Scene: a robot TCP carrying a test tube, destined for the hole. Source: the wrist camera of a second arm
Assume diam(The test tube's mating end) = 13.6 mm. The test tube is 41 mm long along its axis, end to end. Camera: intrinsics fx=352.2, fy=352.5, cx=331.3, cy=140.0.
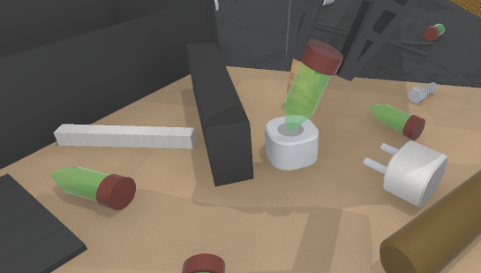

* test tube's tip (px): [289, 129]
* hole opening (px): [290, 129]
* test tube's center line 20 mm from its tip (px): [305, 92]
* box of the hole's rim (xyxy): [277, 122, 303, 136]
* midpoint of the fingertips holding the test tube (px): [317, 65]
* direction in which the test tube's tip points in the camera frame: [-0.41, 0.77, 0.49]
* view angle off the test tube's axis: 60°
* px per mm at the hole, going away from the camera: 0.9
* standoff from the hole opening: 25.3 mm
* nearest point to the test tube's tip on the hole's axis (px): [290, 90]
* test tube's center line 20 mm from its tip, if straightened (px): [289, 89]
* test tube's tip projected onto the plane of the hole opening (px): [289, 171]
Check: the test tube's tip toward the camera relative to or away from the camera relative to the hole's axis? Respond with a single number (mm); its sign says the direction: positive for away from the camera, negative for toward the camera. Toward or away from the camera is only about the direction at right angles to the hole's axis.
-39.0
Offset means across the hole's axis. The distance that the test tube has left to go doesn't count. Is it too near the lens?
Yes
